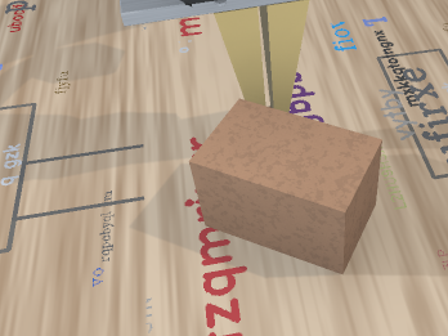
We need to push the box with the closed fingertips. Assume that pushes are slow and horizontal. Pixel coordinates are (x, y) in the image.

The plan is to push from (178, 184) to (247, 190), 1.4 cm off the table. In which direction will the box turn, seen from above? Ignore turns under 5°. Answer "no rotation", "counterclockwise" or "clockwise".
no rotation
